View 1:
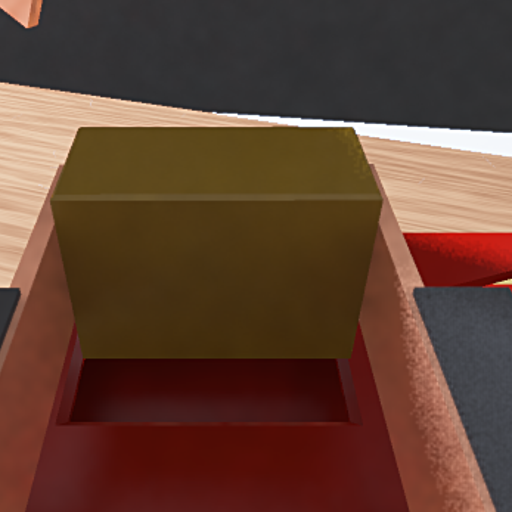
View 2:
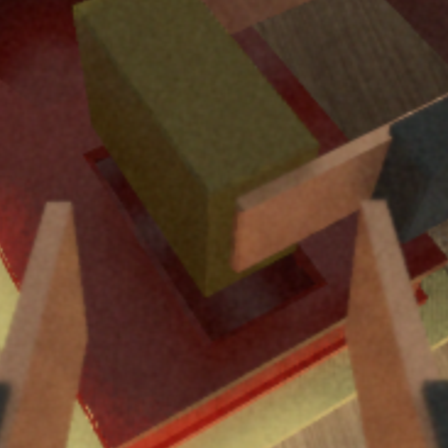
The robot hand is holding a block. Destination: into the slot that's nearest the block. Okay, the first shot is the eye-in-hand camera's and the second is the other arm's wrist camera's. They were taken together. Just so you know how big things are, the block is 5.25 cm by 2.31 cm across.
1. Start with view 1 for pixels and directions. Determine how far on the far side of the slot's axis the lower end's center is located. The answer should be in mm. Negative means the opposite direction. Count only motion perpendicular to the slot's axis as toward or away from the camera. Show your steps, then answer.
View 1: lower end at (216, 316), slot at (209, 359)
View 2: lower end at (189, 187), slot at (200, 216)
Let g be the gap along the axis, d the offset away from view 1's camera, and s the offset to the right in view 1
s ≈ 1.5 mm
In view 1 it looks 8.9 mm out along the axis: 0.62 g + 0.78 d - 0.01 s = 8.9
In view 2 it looks 6.6 mm out along the axis: 0.53 g - 0.44 d + 0.73 s = 6.6
Solving: g = 12.0 mm, d = 1.9 mm
Answer: +1.9
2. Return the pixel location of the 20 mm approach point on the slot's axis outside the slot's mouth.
(209, 295)
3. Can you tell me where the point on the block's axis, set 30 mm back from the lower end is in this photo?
(216, 203)
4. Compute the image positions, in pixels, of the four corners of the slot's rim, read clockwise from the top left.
(91, 312), (328, 312), (351, 417), (66, 416)
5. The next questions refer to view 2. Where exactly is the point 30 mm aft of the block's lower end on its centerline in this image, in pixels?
(189, 103)
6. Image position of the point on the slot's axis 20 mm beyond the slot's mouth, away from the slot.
(200, 168)
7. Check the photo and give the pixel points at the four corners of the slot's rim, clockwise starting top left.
(92, 156), (190, 111), (316, 281), (211, 338)
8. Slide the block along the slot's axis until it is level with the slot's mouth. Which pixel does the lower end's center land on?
(190, 214)
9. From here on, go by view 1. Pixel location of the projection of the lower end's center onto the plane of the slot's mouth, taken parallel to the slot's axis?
(216, 353)
